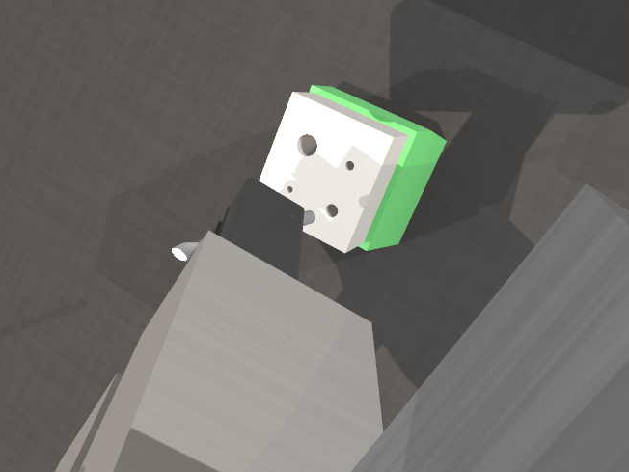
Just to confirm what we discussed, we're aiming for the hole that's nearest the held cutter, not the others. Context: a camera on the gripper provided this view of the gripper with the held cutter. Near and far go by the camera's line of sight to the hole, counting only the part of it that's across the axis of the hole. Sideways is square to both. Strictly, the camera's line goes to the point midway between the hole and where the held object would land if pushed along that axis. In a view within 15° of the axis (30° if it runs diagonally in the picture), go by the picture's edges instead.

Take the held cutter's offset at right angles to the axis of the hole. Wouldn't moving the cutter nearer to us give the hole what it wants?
No
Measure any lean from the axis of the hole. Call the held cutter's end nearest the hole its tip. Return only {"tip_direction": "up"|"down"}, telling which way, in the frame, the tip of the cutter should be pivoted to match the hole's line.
{"tip_direction": "up"}
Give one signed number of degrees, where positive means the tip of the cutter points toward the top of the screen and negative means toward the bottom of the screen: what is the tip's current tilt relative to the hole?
-1.7
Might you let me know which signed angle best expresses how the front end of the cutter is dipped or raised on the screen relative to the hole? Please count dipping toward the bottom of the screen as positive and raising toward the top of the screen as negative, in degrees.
+1.7°
